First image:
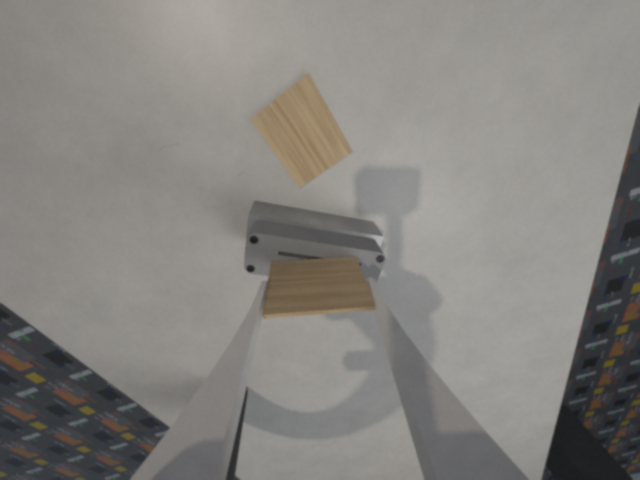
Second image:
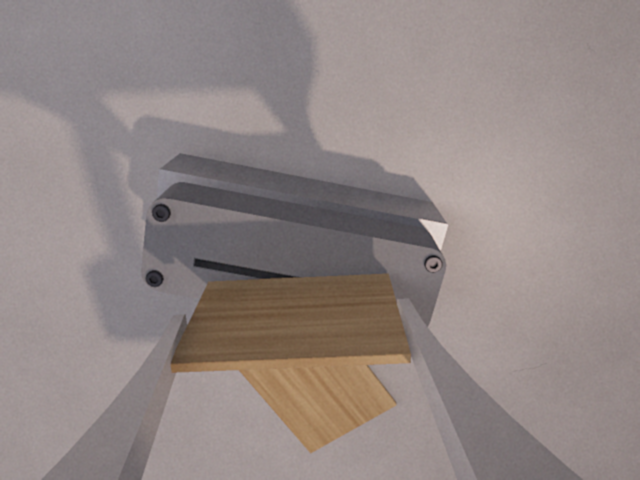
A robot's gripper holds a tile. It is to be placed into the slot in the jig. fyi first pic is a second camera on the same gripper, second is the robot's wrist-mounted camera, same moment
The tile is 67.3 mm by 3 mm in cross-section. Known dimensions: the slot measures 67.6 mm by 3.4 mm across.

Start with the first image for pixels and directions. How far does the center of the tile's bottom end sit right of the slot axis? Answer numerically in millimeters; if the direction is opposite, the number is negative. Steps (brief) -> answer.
Leading end at (313, 260), slot at (320, 259)
Gap along the axis ≈ 1.5 mm
Pushed straight in, it lands at (313, 259)
Its miss has a component of 6.9 px left
Scale that way ≈ 1.26 px/mm
Offset = 6.9 / 1.26 = 5.5 mm
Answer: -5.5
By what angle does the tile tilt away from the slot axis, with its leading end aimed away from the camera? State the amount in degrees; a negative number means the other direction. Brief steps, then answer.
Leading end at (313, 260)
50 mm back along its center line: (319, 305)
If it were straight, that would be at (319, 305)
The difference has a component of 0.0 px closer to the camera
At about 1.22 px/mm, that's 0.0 / 1.22 = 0.0 mm
Its tail end leans asin(0.0 / 50) = 0° that way
Answer: 0
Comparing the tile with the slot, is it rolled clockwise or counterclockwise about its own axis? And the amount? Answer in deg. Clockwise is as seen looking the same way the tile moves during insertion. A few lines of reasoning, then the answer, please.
Across its leading end, its midline runs from (270, 263) to (355, 257)
Matched to the slot, that would run from (271, 254) to (354, 266)
So it's rolled about 14° counterclockwise
Answer: Counterclockwise, 14°
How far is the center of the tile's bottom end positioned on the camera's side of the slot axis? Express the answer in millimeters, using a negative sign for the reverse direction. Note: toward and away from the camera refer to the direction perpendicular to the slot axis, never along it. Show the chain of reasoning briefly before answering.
The first image: leading end at (313, 260), slot at (320, 259)
The second image: leading end at (298, 281), slot at (283, 279)
Let g be the gap along the axis, d the offset away from the first image's camera, and s the offset to the right in the first image
s ≈ -5.5 mm
In the first image it looks -0.1 mm out along the axis: 0.55 g + 0.83 d + 0.02 s = -0.1
In the second image it looks -0.2 mm out along the axis: 0.41 g - 0.86 d + 0.29 s = -0.2
Solving: g = 1.4 mm, d = -0.9 mm
Answer: 0.9
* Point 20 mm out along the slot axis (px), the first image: (323, 274)
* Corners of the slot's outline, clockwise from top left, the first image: (278, 251), (361, 263), (360, 266), (277, 255)
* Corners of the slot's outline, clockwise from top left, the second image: (194, 258), (372, 291), (370, 298), (193, 266)
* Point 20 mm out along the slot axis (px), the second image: (279, 302)
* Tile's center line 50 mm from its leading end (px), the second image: (290, 352)
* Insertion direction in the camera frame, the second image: [0.01, -0.34, 0.94]
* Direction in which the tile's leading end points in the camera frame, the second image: [0.01, -0.34, 0.94]
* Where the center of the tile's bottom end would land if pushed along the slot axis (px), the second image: (298, 279)
